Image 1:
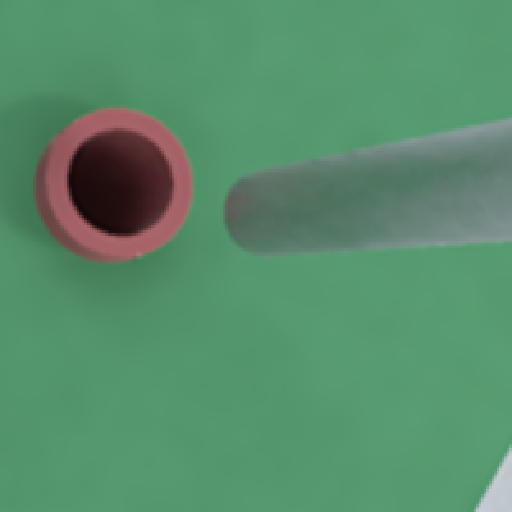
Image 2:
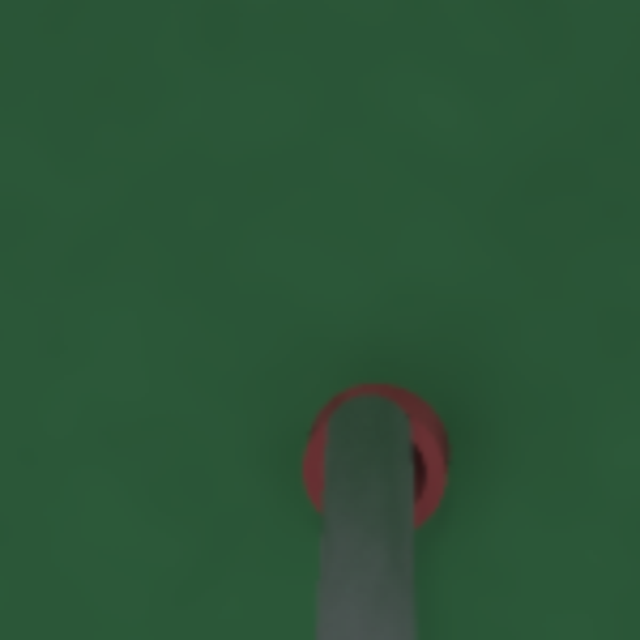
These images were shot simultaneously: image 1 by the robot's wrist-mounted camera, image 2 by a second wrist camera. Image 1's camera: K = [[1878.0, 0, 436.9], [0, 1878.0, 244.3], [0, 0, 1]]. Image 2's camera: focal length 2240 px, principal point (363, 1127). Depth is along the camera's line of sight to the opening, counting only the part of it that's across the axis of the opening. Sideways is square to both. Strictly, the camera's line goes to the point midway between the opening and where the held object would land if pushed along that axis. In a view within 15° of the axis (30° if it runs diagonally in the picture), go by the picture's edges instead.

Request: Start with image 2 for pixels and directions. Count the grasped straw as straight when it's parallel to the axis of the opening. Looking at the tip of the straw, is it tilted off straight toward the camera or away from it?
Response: Away
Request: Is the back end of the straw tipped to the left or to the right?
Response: right
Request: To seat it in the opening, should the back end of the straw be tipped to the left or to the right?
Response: left
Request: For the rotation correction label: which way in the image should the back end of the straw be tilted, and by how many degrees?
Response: Left, 5°
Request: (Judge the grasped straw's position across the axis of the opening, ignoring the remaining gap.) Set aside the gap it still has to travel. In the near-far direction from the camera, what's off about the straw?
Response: It's too near the camera.
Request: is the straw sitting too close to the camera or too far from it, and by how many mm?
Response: too close to the camera, 7.6 mm
